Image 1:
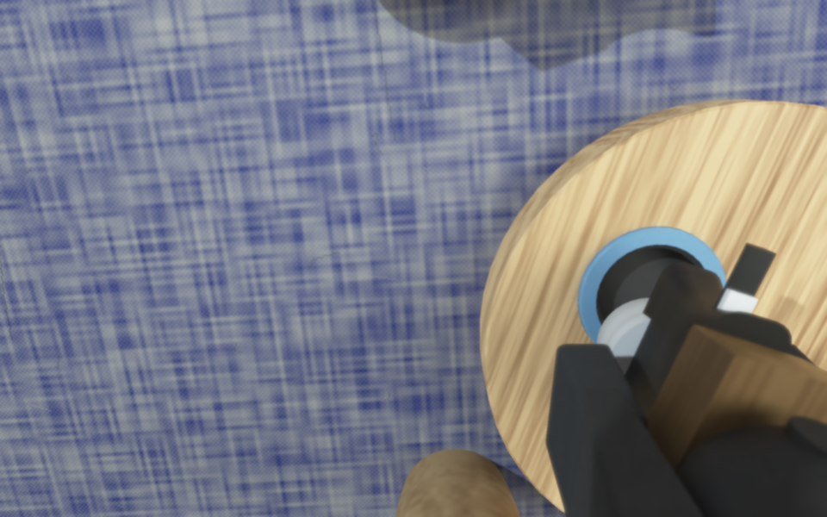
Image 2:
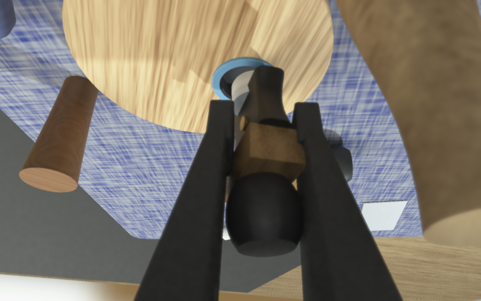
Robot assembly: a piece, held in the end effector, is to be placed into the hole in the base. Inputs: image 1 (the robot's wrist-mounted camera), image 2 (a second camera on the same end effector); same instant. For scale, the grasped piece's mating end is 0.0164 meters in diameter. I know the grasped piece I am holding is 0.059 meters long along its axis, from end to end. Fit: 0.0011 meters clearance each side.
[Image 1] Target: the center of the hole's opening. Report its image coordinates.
(653,299)

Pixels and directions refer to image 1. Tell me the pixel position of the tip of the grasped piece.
(644,340)

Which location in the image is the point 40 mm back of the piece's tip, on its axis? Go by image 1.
(750,491)

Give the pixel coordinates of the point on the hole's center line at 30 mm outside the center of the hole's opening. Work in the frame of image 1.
(735,378)

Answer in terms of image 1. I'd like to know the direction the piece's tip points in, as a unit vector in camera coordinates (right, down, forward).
[0.07, -0.29, 0.96]

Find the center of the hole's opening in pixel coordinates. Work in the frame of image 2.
(246,85)

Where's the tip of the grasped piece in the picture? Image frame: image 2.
(254,86)

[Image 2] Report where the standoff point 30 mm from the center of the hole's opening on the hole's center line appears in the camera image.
(245,152)

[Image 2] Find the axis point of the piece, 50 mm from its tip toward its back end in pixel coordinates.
(264,218)

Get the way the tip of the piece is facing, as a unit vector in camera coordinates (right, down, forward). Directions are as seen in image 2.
[-0.03, -0.84, 0.54]

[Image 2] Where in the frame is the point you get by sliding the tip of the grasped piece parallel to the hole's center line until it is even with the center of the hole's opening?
(254,75)

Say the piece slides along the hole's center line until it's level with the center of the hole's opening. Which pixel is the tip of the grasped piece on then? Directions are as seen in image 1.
(633,328)

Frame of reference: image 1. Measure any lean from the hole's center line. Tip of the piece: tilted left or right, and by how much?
Right by 3.0°

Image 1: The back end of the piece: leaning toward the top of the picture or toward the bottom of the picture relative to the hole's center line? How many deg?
Down, 0.3°

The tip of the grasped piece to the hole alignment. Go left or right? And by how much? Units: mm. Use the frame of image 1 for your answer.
Right, 2.9 mm

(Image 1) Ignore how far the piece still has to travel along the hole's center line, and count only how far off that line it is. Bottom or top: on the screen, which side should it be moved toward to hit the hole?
top
